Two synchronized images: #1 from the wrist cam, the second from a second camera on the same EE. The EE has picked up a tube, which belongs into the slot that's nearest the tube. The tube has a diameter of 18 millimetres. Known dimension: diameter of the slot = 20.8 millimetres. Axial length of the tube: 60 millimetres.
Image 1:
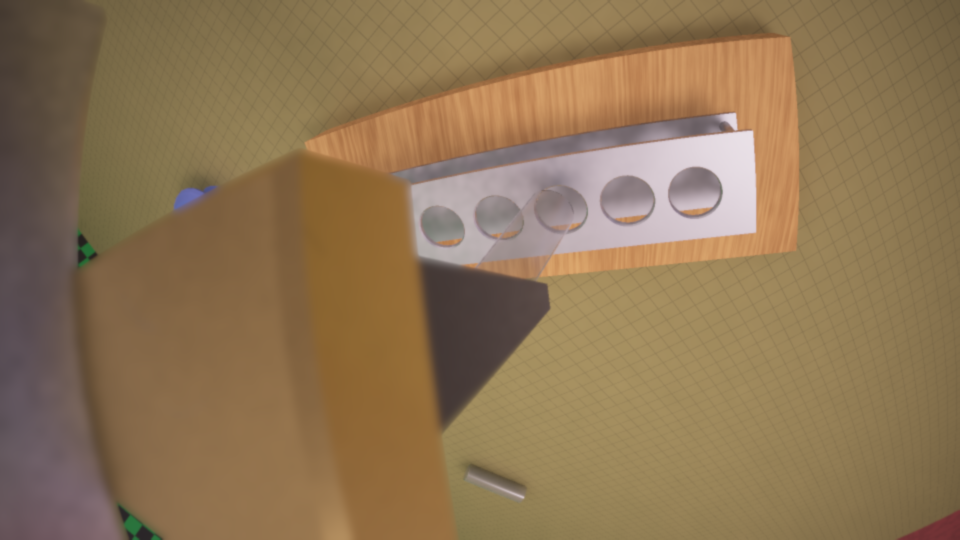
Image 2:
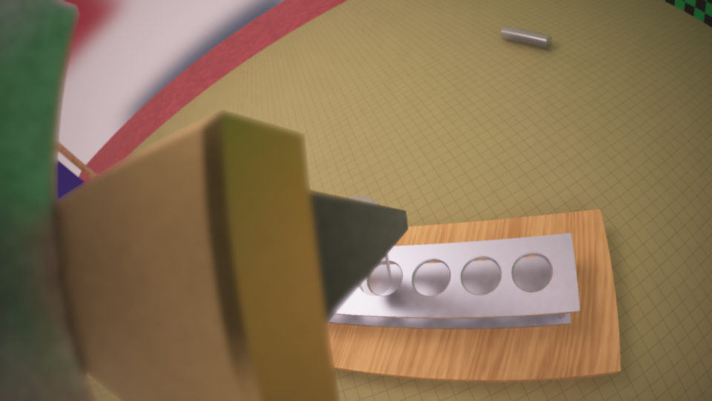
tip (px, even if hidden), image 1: (552, 209)
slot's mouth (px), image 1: (560, 210)
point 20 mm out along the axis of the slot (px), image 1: (553, 234)
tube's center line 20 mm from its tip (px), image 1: (530, 240)
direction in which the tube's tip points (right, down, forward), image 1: [0.48, -0.62, 0.62]
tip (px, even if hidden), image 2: (375, 281)
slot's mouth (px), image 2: (384, 277)
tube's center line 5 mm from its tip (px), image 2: (373, 276)
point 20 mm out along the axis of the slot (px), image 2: (371, 264)
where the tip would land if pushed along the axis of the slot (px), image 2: (383, 288)
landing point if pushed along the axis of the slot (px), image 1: (556, 195)
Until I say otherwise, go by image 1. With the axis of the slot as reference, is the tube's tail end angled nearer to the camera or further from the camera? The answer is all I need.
further
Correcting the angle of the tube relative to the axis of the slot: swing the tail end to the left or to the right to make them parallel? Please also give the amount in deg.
right, 11°
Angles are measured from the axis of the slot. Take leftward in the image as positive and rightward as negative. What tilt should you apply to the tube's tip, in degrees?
11°
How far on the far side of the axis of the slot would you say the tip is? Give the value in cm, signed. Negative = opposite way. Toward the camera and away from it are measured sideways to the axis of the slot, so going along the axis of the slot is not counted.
-0.56
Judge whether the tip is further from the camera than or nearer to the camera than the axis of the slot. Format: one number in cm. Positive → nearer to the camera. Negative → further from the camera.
0.56
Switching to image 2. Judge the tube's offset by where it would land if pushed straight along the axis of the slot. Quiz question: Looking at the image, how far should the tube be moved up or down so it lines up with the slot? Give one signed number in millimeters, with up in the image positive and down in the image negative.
+6.5 mm
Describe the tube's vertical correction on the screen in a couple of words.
Move it up
